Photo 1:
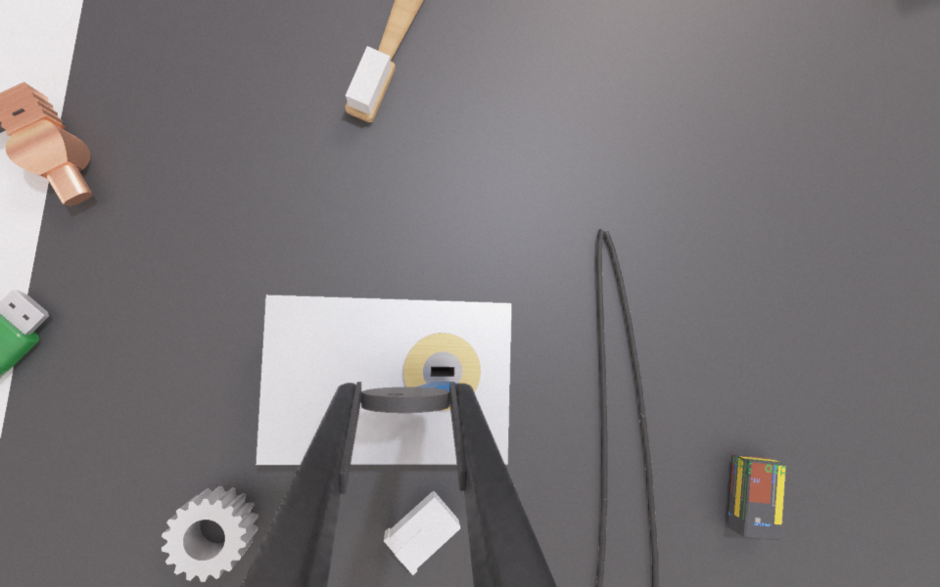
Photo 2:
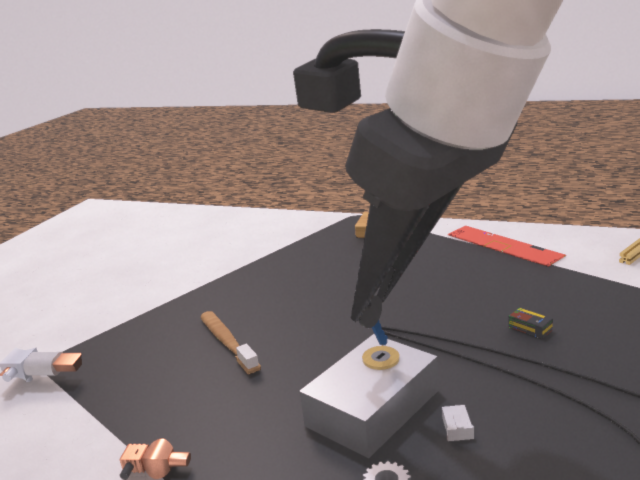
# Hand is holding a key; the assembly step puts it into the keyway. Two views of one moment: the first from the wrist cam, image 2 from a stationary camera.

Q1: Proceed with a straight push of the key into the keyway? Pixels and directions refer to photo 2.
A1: Not yet. Swing the key's rear end 13 degrees to the right and 18 degrees further from the camera, pivoting on its leading end. Move the key 4 mm to the left and 1 mm further from the camera. Then guide it straight in.

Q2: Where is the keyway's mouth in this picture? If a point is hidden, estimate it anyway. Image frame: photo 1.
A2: (442, 371)

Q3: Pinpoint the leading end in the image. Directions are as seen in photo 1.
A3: (448, 385)

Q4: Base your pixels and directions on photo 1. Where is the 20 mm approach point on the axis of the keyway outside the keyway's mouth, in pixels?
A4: (446, 377)

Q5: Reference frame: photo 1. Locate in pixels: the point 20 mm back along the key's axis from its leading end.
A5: (426, 392)

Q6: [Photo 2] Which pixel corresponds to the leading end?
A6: (384, 343)

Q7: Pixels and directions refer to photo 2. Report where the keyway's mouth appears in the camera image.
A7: (380, 356)

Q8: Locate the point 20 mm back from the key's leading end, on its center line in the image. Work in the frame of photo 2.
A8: (376, 325)

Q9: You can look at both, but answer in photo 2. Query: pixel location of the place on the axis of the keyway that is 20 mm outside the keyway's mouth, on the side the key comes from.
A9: (378, 331)

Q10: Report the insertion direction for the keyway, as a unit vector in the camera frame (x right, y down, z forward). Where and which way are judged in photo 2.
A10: [0.10, 0.91, 0.40]

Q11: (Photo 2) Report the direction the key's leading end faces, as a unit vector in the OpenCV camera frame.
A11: [0.34, 0.71, 0.62]

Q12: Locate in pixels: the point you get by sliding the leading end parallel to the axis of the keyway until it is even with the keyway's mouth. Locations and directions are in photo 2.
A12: (385, 356)

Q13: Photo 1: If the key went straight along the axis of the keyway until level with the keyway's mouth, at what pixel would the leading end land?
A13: (446, 382)

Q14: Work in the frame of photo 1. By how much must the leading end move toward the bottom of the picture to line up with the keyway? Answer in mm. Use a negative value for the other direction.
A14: -4

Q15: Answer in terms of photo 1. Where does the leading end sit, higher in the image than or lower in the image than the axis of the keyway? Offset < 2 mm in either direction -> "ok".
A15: Lower
